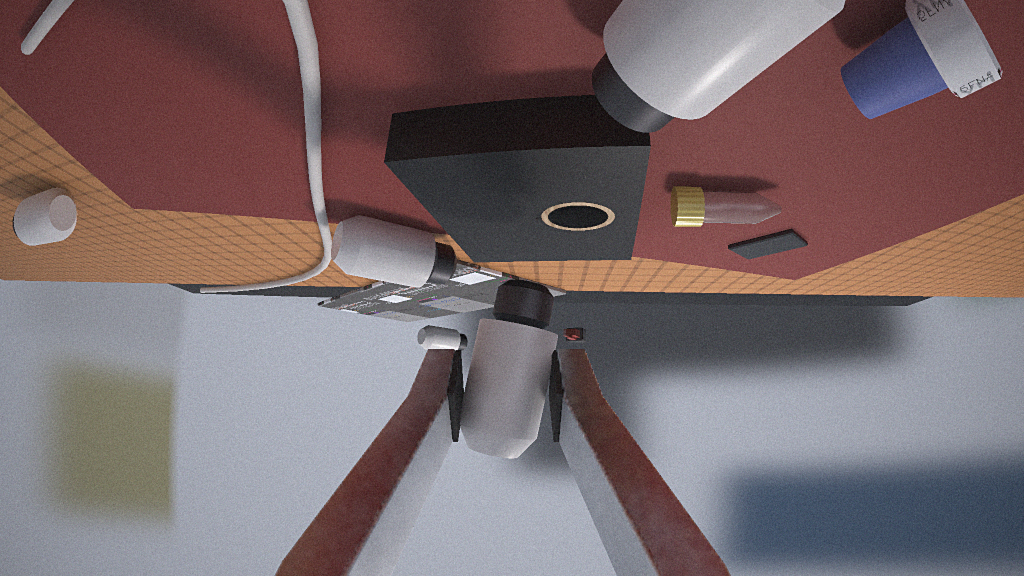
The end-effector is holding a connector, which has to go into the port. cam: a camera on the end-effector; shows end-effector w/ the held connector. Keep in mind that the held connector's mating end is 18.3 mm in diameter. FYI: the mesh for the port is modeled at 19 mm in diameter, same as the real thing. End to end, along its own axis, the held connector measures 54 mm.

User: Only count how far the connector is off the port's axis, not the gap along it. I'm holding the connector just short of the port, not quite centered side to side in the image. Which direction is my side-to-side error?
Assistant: Leftward.

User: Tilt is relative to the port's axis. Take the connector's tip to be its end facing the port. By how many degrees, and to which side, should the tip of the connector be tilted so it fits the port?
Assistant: 10.1° to the left

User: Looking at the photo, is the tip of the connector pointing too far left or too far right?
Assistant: It's pointing too far right.

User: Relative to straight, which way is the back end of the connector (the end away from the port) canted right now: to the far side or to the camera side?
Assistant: Far side

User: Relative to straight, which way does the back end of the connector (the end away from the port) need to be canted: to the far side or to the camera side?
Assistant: Camera side

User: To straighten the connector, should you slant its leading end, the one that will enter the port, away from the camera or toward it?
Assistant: away

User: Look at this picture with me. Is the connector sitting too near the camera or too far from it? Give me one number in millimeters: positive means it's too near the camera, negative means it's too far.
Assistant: -9 mm
